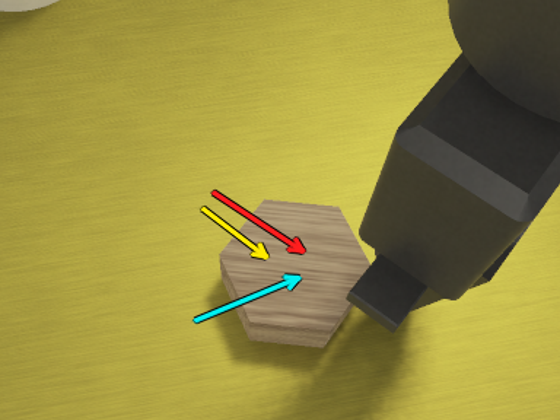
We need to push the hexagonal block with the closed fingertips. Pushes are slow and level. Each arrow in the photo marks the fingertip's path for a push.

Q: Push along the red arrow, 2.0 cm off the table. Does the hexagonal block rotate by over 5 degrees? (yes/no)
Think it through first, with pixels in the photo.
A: The push goes from (214, 192) to (302, 250).
In the photo, it goes mostly right.
The center of mass is at (293, 274). Projected to the push's height, it's at (295, 267).
The push's line passes above the center of mass.
Pushing right, above the center of mass, turns it clockwise.
Answer: yes
